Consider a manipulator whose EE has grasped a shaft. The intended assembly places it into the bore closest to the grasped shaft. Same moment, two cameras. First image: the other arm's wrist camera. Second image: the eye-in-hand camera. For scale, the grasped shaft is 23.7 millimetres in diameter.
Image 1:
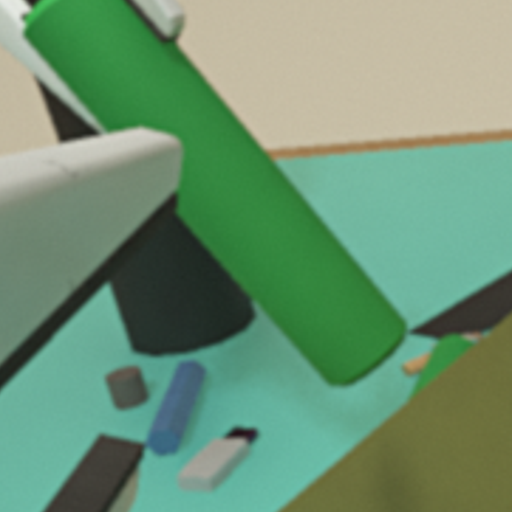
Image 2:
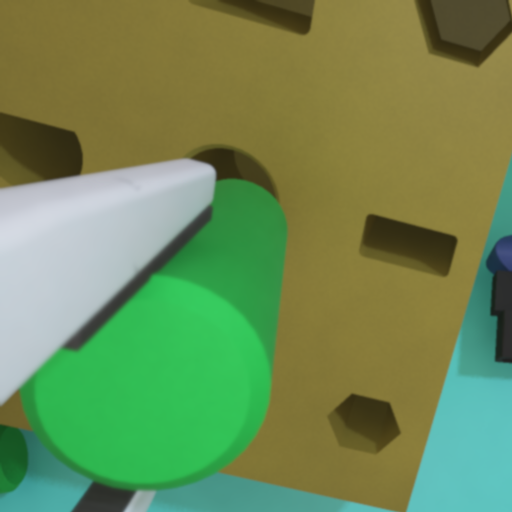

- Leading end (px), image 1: [373, 359]
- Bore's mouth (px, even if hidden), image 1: [433, 390]
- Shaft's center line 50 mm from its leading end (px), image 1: [232, 193]
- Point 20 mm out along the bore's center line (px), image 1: [382, 327]
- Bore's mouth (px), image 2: [225, 198]
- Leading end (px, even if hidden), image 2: [236, 228]
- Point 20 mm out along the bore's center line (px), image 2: [194, 223]
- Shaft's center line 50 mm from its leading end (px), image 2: [210, 276]
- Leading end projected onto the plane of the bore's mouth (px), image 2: [255, 209]
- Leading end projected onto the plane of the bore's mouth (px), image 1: [412, 407]
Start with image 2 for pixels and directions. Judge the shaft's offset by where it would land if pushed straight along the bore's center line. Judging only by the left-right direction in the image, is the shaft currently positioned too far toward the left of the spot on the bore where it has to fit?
No
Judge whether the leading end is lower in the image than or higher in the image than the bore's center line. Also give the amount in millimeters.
Lower, 3 mm
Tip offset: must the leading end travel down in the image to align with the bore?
No
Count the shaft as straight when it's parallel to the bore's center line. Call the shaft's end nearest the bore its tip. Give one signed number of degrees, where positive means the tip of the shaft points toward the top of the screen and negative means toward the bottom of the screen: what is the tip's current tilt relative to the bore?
-9
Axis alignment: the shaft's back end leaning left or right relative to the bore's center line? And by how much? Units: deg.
Right, 15 degrees
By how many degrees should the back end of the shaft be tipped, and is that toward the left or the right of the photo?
15°, toward the left.
